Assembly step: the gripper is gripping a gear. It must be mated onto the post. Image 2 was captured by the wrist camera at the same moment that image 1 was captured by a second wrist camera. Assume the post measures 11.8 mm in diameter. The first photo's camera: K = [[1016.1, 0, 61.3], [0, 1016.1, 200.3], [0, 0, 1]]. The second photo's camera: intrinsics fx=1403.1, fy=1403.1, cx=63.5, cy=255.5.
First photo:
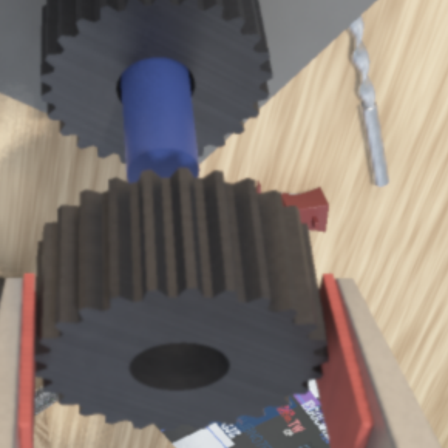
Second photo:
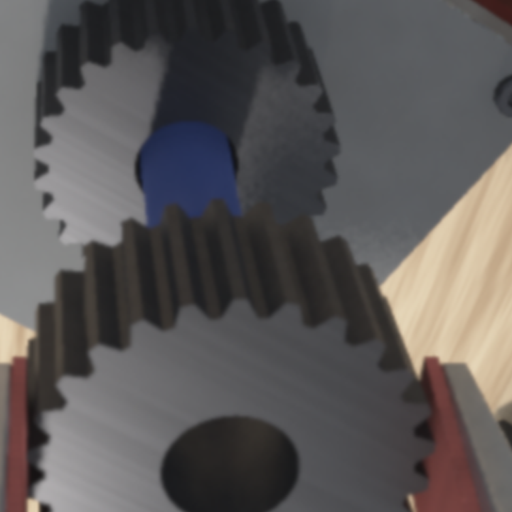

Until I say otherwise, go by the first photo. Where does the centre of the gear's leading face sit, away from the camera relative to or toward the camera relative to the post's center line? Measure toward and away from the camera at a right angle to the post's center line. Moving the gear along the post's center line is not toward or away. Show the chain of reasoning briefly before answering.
The first photo: leading end at (172, 253), post at (163, 173)
The second photo: leading end at (209, 358), post at (198, 253)
Let g be the gap along the axis, d the offset away from the first photo's camera, and s the offset to the right in the first photo
s ≈ 0.3 mm
In the first photo it looks 12.0 mm out along the axis: 0.75 g + 0.67 d = 12.0
In the second photo it looks 11.6 mm out along the axis: 0.57 g - 0.82 d - 0.03 s = 11.6
Solving: g = 17.7 mm, d = -1.9 mm
So: toward
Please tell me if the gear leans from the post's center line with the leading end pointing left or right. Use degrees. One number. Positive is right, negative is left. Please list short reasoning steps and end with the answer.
Leading end at (172, 253)
10 mm back along its center line: (175, 311)
If it were straight, that would be at (177, 309)
The difference has a component of 1.5 px left
At about 7.05 px/mm, that's 1.5 / 7.05 = 0.2 mm
Its back end leans asin(0.2 / 10) = 1° that way, so its leading end points right
So: 1
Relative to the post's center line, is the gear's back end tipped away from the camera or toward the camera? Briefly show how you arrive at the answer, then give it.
If it were straight, the gear would be seen about 53° from end-on
It's seen about 55° from end-on
Its back end leans 55 - 53 = 2° away from the camera, so its leading end points toward the camera
So: away
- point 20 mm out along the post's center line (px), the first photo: (171, 273)
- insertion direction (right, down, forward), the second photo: [0.00, -0.56, 0.83]
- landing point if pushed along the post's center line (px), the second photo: (197, 266)
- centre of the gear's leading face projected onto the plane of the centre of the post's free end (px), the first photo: (164, 165)
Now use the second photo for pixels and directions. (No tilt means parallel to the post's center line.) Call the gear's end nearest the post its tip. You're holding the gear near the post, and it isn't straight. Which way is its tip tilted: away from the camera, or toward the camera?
away
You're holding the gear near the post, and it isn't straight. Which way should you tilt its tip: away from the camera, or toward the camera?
toward
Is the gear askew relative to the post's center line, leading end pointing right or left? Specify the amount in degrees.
1 deg left
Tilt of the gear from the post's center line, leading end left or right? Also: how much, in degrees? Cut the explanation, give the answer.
1 deg left
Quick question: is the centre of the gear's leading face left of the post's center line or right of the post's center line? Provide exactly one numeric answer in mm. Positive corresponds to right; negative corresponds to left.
-0.4
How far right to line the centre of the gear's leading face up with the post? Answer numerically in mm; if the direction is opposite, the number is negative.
0.4
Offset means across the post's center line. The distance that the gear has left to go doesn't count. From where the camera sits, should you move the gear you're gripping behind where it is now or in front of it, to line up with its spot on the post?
In front
